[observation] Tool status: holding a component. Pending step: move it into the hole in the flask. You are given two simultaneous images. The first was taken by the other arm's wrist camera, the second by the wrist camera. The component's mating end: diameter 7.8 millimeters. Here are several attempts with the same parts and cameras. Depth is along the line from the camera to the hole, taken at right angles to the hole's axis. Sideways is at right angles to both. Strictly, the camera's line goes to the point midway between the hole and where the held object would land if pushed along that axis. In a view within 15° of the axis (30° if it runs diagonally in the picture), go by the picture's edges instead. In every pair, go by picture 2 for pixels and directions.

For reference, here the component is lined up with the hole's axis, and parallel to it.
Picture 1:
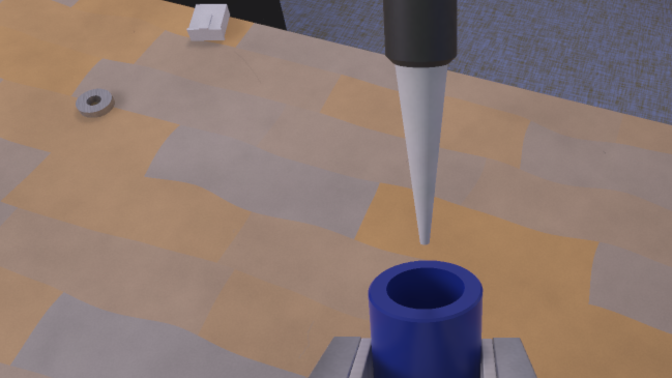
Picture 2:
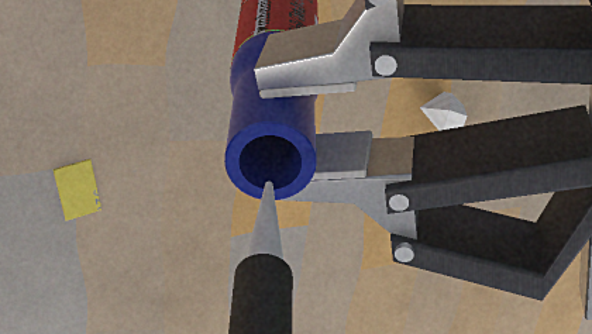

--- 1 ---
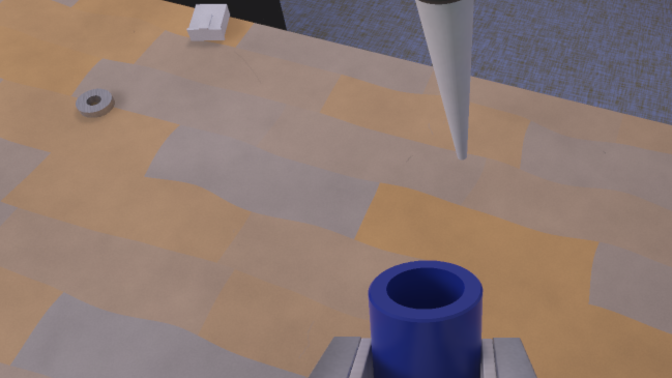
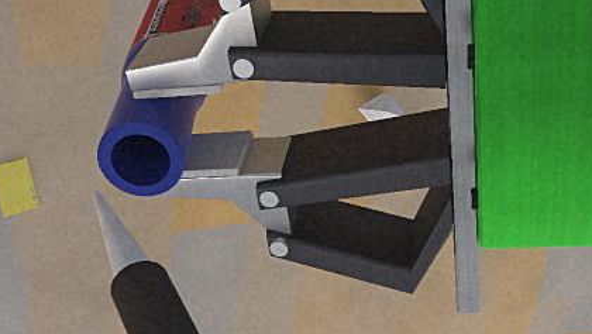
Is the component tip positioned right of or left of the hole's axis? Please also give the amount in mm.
6.5 mm left
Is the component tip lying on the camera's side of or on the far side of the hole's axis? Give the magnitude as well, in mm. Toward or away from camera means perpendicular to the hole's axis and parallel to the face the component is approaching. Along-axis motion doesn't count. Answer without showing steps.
3.3 mm to the camera's side
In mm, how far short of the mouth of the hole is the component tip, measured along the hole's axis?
22.7 mm

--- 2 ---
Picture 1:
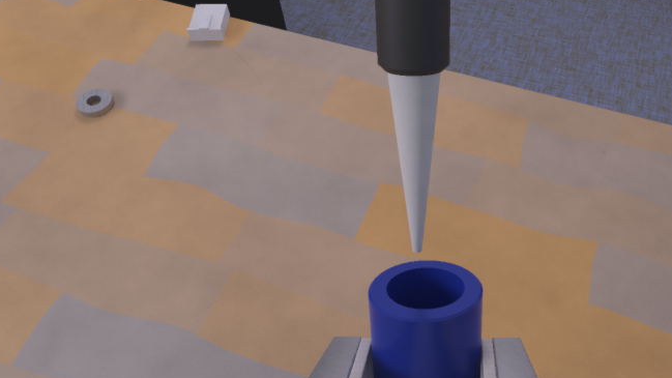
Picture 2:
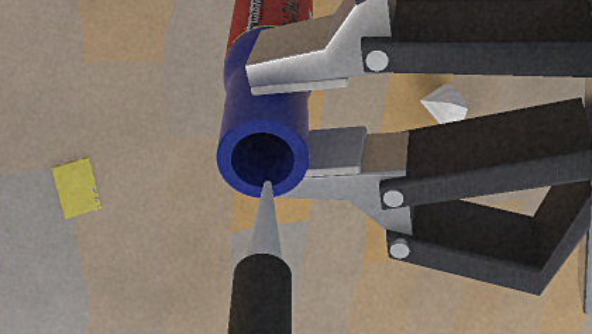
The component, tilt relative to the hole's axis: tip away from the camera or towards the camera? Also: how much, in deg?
0°
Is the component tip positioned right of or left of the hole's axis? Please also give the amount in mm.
1.4 mm right
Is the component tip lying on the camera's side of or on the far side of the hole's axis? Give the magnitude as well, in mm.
0.9 mm to the far side
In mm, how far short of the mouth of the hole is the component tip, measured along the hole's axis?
7.9 mm

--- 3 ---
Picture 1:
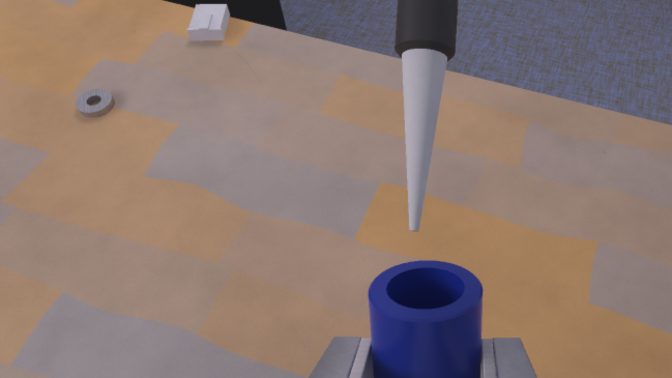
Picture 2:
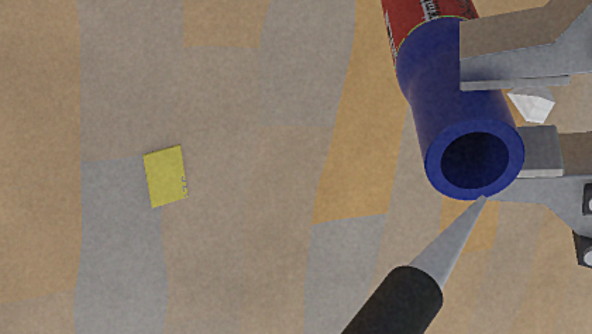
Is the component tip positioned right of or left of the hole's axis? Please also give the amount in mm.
0.6 mm left
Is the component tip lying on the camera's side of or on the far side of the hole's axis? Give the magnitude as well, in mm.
1.7 mm to the far side
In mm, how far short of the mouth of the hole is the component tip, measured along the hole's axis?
10.9 mm

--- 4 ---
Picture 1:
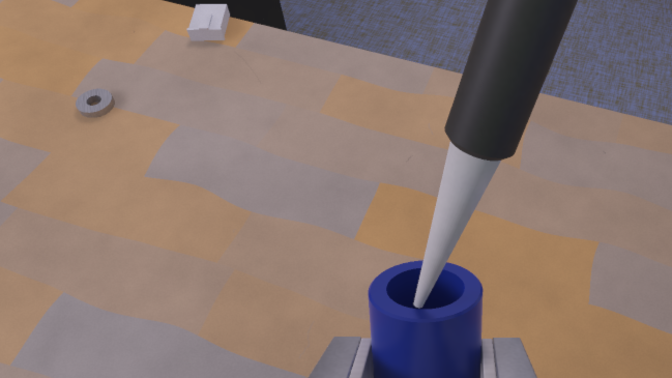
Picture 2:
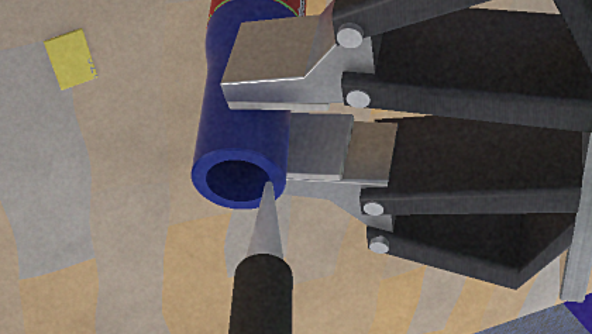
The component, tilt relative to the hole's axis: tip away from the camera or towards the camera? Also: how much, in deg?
19° away
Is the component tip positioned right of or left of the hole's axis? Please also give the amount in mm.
6.5 mm right
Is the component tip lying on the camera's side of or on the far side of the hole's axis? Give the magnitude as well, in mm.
0.8 mm to the camera's side
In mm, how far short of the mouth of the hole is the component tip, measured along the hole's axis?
0.7 mm
